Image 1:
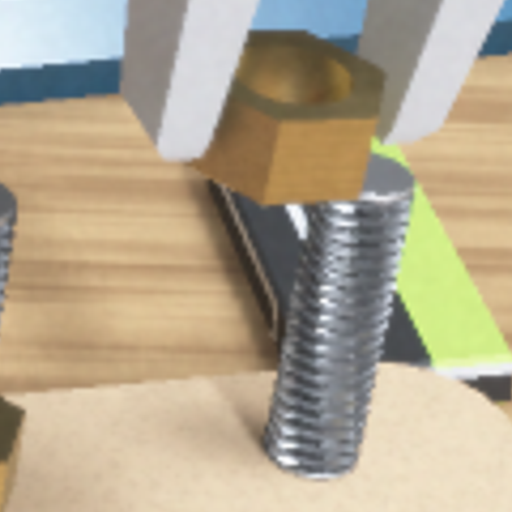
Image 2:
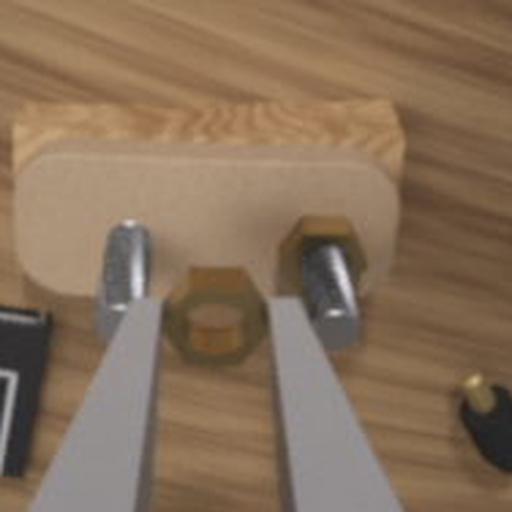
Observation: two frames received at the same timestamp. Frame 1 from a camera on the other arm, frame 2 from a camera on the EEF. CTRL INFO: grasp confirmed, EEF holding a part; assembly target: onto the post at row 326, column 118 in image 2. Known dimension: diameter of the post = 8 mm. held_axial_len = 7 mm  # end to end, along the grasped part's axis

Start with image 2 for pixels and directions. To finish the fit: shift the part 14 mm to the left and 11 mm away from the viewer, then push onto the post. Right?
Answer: No. Tilt the part's tail end 2 degrees away from the viewer, pivoting on its leading end. Then make that move, and slide it straight on.
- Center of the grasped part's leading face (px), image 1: (274,158)
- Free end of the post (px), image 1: (367,172)
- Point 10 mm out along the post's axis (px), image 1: (391,56)
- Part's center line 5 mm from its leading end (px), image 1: (288,96)
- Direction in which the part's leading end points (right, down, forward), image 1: [-0.20, 0.89, 0.42]
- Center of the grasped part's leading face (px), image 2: (215,303)
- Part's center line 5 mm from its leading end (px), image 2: (215,322)
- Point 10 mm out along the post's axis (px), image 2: (113,366)
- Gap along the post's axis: 8 mm
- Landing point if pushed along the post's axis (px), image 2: (214,273)
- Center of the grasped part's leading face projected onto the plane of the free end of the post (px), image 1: (256,254)

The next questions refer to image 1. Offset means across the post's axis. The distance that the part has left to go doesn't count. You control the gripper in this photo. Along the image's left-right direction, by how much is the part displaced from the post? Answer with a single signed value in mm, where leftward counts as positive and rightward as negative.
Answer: +7 mm

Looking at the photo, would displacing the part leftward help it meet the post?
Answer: No
